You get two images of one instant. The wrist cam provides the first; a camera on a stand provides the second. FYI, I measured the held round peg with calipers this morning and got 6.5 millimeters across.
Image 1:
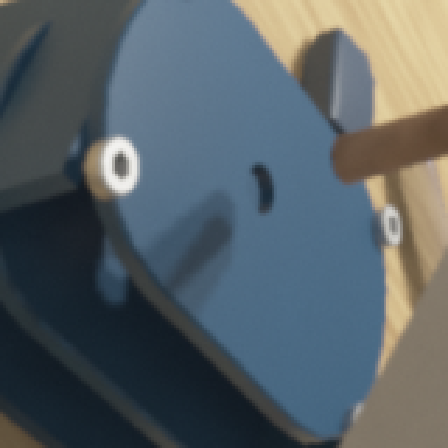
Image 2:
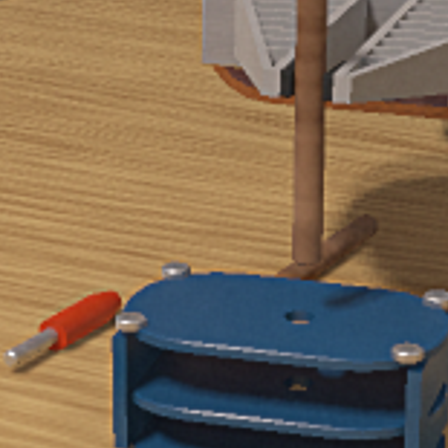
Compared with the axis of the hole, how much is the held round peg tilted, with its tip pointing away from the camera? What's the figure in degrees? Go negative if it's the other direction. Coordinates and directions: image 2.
0
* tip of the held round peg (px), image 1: [340, 161]
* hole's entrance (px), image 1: [261, 188]
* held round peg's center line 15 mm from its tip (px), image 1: [444, 130]
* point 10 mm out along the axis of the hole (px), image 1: [328, 168]
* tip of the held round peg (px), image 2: [307, 260]
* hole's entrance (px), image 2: [299, 316]
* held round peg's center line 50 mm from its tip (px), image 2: [311, 30]
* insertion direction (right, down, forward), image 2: [-0.03, 0.92, 0.39]
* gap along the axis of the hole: 13 mm
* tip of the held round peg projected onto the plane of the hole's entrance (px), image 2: [306, 316]
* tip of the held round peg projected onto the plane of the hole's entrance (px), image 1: [255, 186]
